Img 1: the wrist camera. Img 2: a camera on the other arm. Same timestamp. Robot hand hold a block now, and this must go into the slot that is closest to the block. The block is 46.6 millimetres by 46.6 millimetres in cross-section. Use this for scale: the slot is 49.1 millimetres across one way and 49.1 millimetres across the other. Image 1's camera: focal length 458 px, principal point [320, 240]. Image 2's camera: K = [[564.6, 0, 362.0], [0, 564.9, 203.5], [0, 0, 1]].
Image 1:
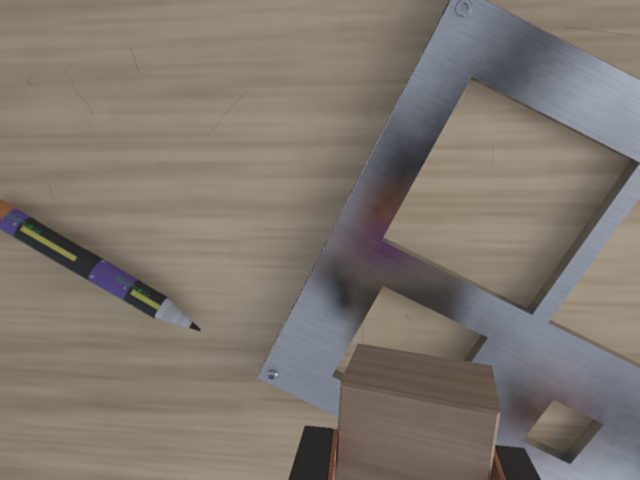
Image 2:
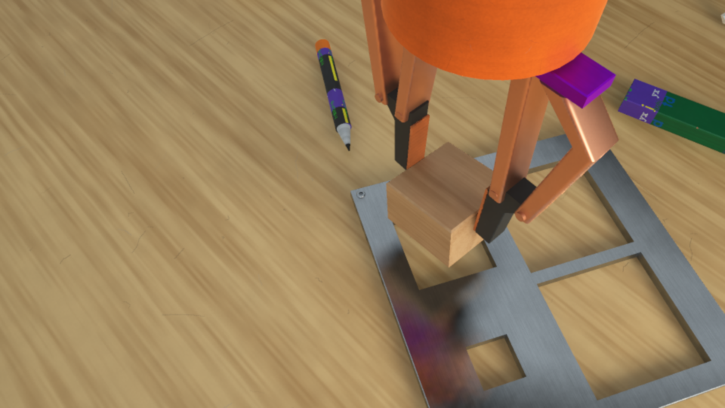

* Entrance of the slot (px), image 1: [407, 357]
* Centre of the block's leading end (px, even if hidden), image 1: [416, 411]
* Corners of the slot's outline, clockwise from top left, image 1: [383, 286], [488, 337], [429, 423], [331, 376]
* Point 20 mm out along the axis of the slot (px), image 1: [411, 384]
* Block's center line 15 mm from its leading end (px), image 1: [413, 435]
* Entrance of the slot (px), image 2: [443, 242]
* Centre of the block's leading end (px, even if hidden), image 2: [447, 220]
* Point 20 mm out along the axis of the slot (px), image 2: [446, 226]
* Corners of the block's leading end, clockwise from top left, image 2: [390, 219], [446, 179], [505, 220], [448, 266]
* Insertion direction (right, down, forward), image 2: [0.01, 0.54, 0.84]
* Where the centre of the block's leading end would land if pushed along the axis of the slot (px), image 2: [441, 247]
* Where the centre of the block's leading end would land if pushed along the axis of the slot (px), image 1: [409, 363]

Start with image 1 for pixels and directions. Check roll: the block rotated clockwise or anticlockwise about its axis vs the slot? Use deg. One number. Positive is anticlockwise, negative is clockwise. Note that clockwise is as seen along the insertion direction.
24

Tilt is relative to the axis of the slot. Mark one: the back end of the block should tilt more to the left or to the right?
right

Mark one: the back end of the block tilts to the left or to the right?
left

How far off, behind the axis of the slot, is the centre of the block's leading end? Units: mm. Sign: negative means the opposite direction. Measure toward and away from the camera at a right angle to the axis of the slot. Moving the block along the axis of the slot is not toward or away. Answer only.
3.1

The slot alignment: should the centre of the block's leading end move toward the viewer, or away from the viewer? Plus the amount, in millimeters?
3.1 mm toward

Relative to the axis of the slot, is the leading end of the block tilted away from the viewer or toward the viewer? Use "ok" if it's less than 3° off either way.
Away

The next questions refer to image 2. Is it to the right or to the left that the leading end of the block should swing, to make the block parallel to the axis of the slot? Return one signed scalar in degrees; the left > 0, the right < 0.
6

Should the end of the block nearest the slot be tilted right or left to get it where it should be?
left
